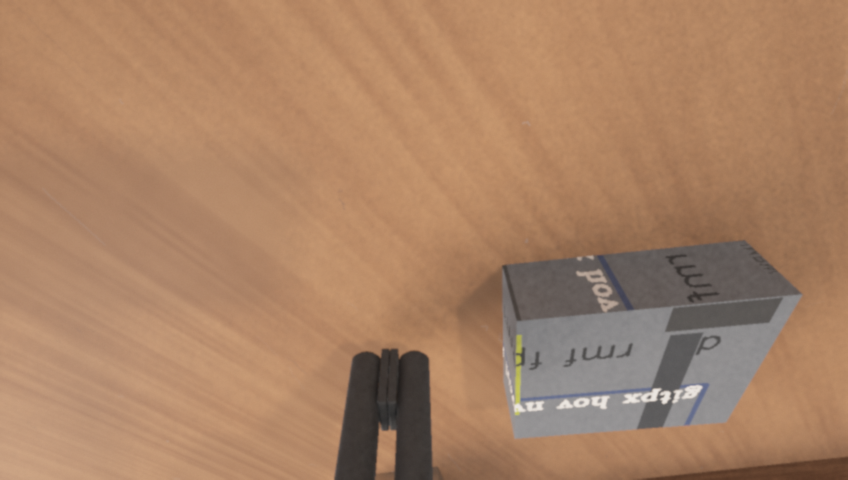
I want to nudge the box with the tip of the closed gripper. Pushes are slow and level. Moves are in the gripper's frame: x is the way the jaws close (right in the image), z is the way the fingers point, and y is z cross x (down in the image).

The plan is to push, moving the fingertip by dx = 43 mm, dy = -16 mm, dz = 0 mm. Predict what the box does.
It slides, and turns clockwise by about 15° (seen from above).
